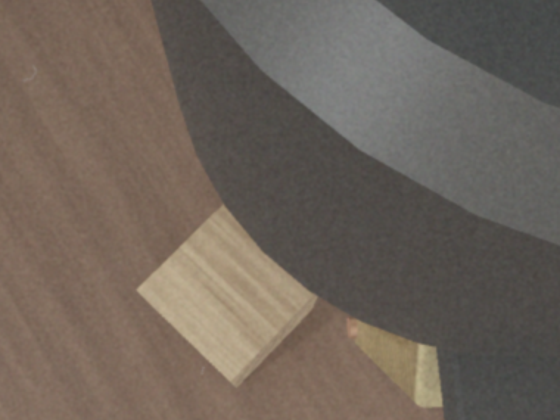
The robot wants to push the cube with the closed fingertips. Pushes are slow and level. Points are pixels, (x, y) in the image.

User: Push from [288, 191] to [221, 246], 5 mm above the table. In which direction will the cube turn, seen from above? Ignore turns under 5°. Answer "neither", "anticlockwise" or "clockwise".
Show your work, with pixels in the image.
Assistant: In the image, it goes mostly left.
The center of mass is at [232, 301]. Projected to the push's height, it's at [234, 308].
The push's line passes above the center of mass.
Pushing left, above the center of mass, turns it counterclockwise.
Answer: anticlockwise
